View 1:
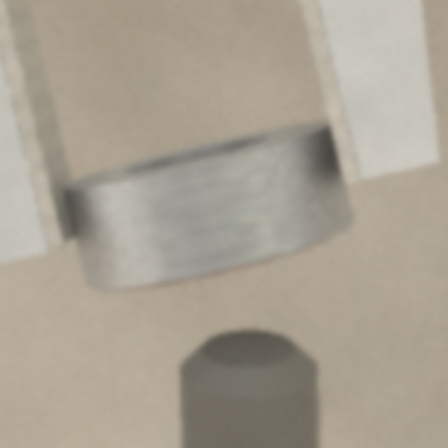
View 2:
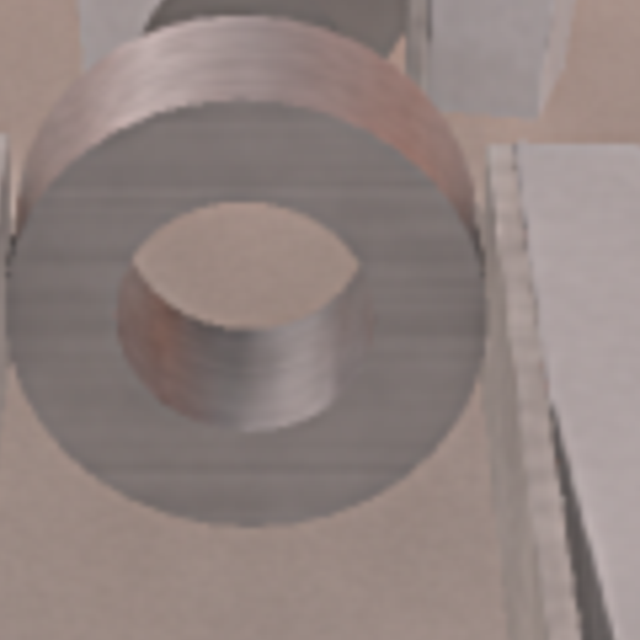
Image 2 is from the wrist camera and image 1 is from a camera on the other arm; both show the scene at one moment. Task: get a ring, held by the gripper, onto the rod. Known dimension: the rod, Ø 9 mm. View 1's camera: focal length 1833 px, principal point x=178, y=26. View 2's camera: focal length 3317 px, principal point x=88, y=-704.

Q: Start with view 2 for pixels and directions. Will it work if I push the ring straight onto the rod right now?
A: No. Tilt the ring's back end 12° to the left and 13° toward the top of the picture, pivoting on its leading end. Shift the ring 1.6 mm to the left and 4.0 mm toward the top of the picture. Then guide it straight on.
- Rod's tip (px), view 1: x=248, y=348
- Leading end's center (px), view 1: x=221, y=255
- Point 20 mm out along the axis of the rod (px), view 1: x=241, y=49
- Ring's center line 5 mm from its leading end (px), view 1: x=203, y=182
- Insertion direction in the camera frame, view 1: [0.03, 0.97, 0.23]
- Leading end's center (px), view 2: x=246, y=220
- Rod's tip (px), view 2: x=235, y=83
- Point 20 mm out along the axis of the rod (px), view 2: x=108, y=238
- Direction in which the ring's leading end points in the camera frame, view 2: [0.05, -0.26, 0.96]
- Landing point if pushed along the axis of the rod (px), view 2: x=272, y=182
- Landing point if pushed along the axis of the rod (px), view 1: x=222, y=324
